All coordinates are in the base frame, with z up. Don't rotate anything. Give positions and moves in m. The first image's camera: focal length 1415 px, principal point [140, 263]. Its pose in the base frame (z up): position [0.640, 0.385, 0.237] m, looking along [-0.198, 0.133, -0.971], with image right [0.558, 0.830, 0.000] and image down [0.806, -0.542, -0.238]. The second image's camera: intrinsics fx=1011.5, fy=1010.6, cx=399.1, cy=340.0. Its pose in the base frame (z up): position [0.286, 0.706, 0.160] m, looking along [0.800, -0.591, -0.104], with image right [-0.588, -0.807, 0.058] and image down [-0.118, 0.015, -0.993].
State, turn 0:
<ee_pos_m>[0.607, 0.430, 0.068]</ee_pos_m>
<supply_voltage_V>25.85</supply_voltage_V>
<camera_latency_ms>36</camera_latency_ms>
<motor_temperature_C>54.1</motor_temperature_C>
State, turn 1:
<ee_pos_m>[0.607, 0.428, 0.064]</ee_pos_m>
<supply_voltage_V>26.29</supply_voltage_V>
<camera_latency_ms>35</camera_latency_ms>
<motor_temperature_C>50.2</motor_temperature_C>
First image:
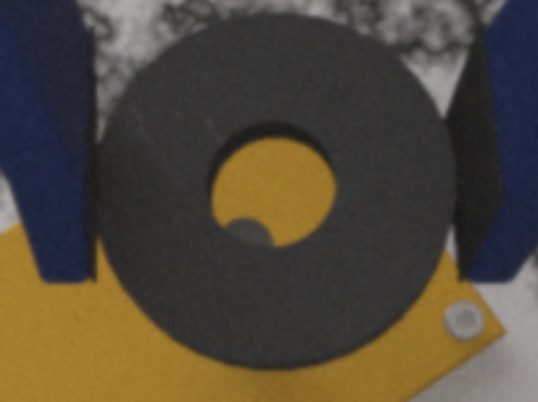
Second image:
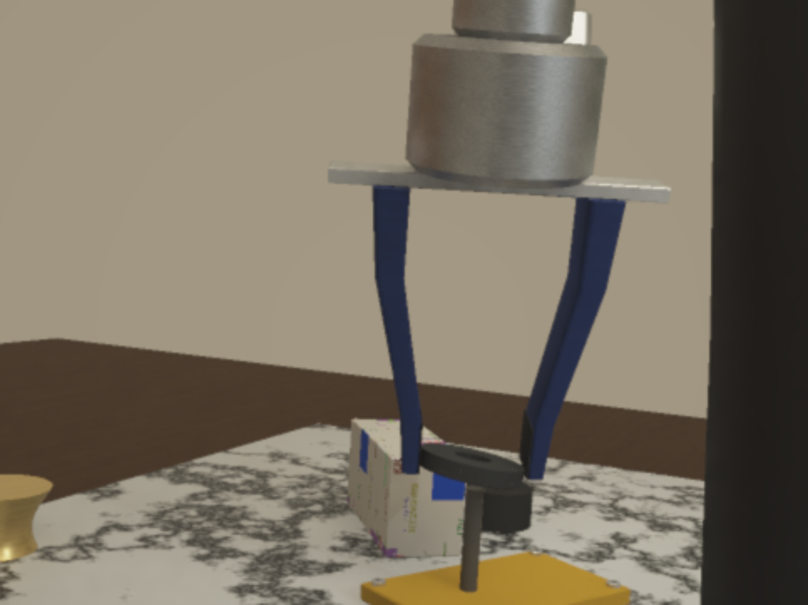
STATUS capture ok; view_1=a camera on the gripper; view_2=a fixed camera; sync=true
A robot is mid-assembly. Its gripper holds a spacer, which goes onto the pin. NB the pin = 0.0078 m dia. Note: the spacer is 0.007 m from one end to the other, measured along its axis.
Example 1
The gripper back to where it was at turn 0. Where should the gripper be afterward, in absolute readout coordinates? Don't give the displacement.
[0.607, 0.430, 0.068]
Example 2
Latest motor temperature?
50.2 C
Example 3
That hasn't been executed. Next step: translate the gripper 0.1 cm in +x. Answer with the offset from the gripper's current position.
[0.001, 0.000, 0.000]
